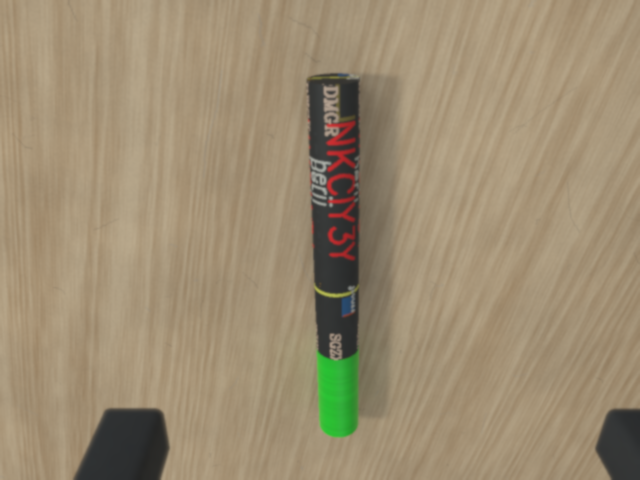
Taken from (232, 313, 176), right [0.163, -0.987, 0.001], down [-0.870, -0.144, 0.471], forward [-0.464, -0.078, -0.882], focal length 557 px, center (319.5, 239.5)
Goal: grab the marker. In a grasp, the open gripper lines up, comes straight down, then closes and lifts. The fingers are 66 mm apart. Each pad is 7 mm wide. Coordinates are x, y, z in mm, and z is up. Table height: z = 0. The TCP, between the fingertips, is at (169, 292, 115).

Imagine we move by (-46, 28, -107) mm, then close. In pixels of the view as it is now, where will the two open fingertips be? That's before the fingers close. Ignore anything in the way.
(154, 280) and (339, 280)

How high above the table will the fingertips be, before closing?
8 mm

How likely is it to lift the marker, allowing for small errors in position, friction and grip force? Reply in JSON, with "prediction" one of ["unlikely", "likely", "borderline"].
{"prediction": "unlikely"}

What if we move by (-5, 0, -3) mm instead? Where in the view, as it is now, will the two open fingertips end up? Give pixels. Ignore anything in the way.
(171, 436) and (577, 437)

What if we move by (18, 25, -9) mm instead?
(18, 278) and (463, 279)
